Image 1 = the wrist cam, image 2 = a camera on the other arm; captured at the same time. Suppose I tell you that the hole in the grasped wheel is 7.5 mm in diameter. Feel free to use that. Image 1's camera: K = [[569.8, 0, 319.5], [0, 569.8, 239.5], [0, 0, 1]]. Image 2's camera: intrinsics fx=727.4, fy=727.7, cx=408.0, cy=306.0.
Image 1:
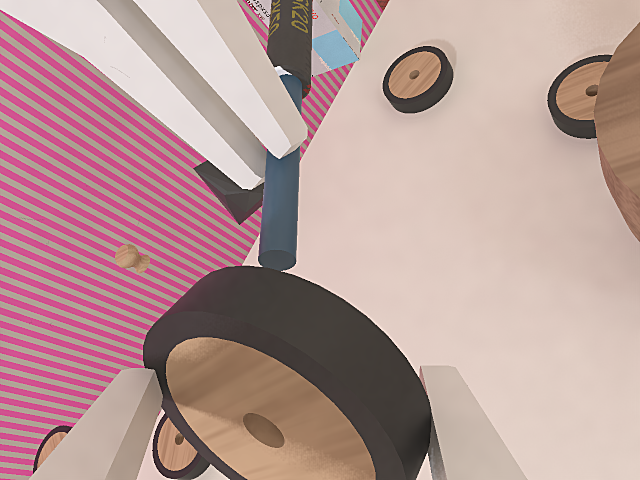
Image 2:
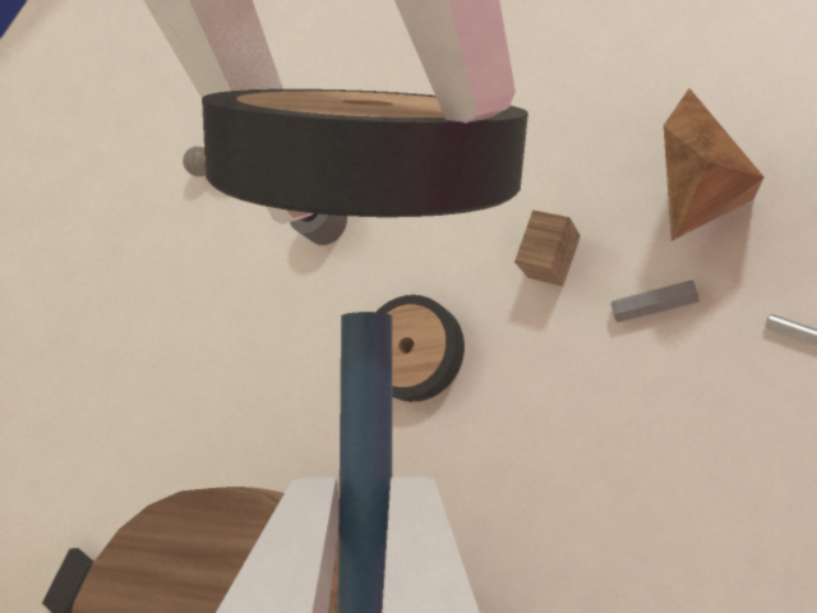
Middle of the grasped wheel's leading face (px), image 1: (300, 376)
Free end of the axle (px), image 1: (277, 260)
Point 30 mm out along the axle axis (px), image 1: (267, 423)
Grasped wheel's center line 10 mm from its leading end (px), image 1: (268, 423)
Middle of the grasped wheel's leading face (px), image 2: (365, 181)
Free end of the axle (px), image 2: (366, 316)
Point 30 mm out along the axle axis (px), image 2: (367, 112)
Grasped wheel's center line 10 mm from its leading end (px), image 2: (367, 113)
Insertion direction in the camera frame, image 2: [0.01, 0.98, -0.19]
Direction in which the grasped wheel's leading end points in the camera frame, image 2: [-0.05, 0.94, 0.35]
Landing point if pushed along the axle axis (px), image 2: (364, 322)
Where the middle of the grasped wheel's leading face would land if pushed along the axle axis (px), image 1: (303, 268)

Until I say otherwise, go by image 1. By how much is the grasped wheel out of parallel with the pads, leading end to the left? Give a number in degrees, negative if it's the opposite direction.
-27

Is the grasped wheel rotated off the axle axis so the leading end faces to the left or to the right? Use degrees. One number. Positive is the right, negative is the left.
29

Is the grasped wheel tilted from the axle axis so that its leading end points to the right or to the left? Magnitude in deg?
29 degrees right

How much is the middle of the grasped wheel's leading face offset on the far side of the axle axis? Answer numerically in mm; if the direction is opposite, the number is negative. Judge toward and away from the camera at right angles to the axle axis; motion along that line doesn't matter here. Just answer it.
2.1

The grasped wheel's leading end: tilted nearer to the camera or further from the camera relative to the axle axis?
Further

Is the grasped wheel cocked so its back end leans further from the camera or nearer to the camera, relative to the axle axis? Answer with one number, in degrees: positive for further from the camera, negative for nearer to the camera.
-14

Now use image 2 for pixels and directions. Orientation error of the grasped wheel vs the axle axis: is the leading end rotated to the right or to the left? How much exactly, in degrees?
1 degree left
